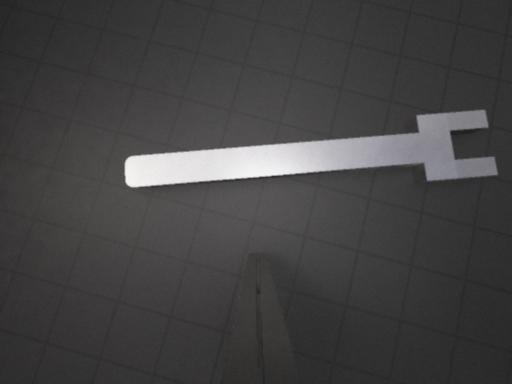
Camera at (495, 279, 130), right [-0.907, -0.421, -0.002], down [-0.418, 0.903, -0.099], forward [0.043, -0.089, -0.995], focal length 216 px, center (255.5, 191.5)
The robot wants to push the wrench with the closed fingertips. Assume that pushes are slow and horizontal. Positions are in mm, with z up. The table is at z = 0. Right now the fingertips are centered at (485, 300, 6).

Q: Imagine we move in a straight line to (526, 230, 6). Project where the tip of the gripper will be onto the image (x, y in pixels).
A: (244, 117)

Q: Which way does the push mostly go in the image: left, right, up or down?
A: up

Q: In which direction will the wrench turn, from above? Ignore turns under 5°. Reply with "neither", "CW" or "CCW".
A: CW
